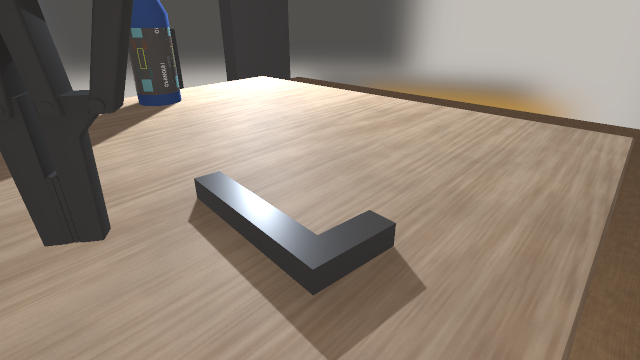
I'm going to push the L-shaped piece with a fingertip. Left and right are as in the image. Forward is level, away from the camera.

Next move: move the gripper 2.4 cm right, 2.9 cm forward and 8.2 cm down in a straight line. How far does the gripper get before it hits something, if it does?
About 4.0 cm
